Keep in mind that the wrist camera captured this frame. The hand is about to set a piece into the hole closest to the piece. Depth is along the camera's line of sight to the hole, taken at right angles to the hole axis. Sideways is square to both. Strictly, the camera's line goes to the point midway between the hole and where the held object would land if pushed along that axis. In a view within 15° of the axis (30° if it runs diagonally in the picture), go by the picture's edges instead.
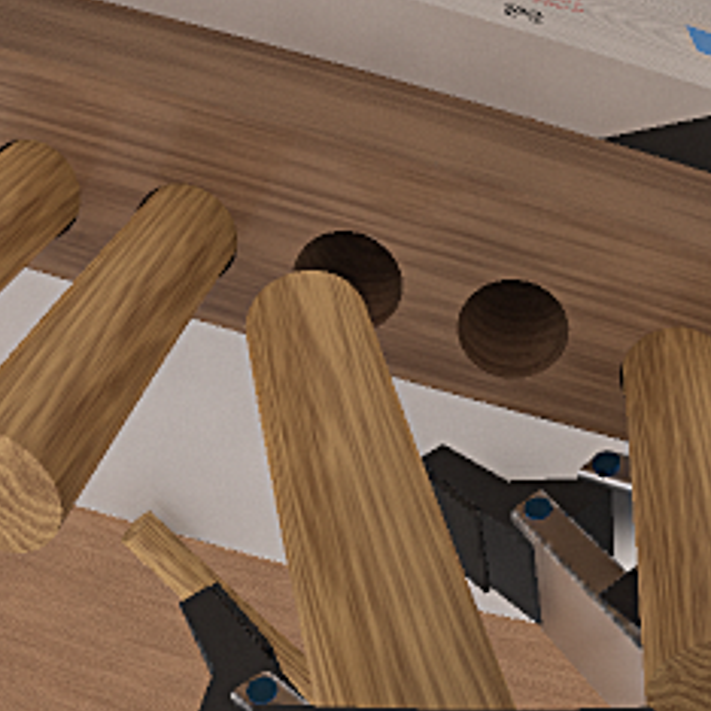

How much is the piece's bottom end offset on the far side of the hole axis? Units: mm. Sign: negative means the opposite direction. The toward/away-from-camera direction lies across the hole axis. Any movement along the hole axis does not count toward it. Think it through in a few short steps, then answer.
Tip at [306, 325], hole at [347, 282]
Gap along the axis ≈ 24.3 mm
Pushed straight in, it lands at [345, 241]
Its miss has a component of 36.9 px toward the camera
Scale that way ≈ 6.62 px/mm
Offset = 36.9 / 6.62 = 5.6 mm
Final answer: -5.6
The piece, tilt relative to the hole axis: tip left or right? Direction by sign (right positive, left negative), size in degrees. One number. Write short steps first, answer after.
Tip at [306, 325]
50 mm back along its center line: [394, 641]
If it were straight, that would be at [177, 621]
The difference has a component of 209.1 px right
At about 12.78 px/mm, that's 209.1 / 12.78 = 16.4 mm
Its tail end leans asin(16.4 / 50) = 19° that way, so its tip points left
Final answer: -19
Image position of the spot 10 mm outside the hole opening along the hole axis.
[333, 316]
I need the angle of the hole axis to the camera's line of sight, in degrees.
28°
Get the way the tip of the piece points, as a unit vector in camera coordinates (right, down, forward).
[-0.27, -0.46, 0.84]
